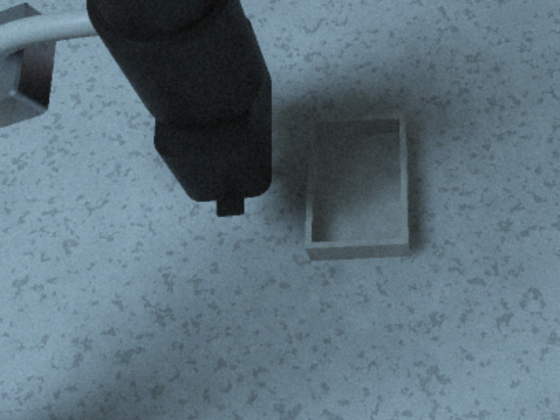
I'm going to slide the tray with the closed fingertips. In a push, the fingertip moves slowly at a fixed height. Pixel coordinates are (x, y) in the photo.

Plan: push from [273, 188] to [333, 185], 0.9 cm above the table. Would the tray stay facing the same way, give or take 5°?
Yes
